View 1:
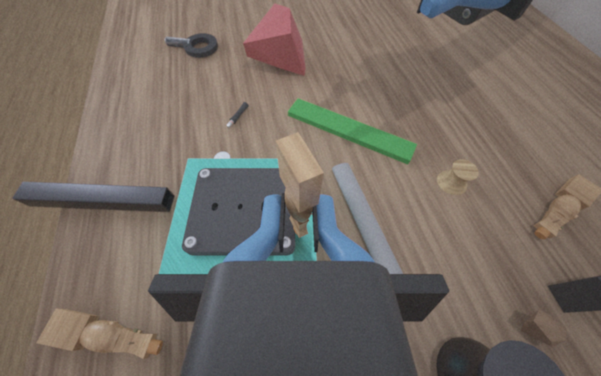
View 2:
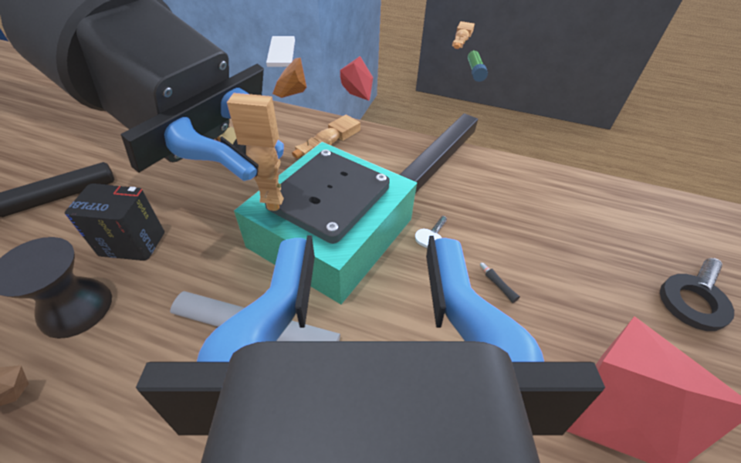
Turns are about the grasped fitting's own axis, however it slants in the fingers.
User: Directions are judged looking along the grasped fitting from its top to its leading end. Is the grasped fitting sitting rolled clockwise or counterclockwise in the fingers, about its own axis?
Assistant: counterclockwise
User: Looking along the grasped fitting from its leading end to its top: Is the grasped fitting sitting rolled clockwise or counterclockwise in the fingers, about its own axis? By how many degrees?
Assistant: 26 degrees clockwise
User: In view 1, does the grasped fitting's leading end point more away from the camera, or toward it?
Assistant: away
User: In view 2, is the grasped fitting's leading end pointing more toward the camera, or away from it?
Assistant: away
